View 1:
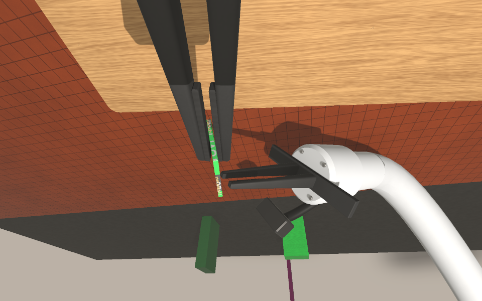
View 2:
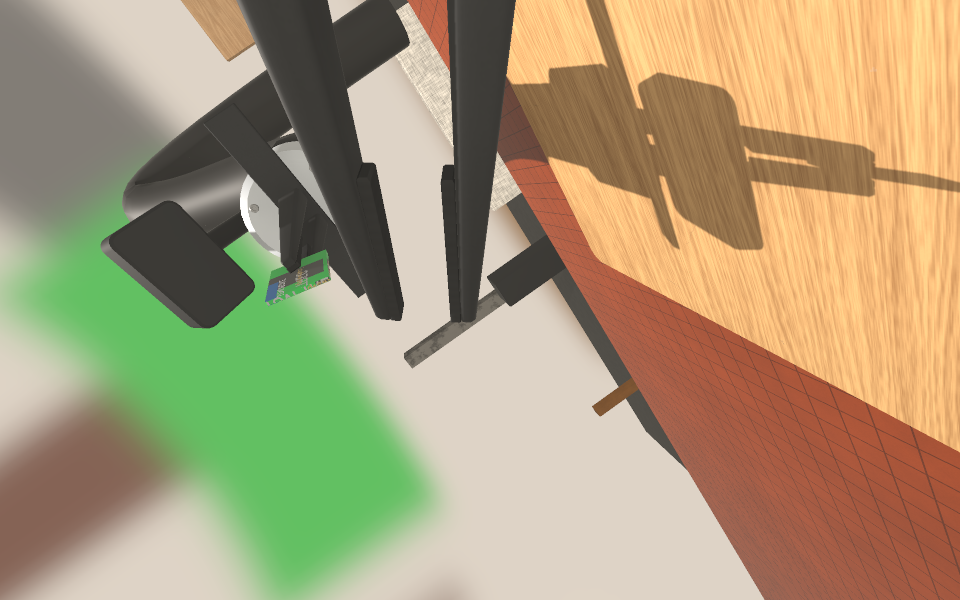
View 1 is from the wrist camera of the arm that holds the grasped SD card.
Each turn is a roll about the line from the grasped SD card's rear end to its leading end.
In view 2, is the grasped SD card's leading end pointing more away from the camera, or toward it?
Toward

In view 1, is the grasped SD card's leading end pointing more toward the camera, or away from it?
Away

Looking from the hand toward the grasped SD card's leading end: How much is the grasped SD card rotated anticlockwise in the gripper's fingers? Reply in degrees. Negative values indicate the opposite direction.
+14
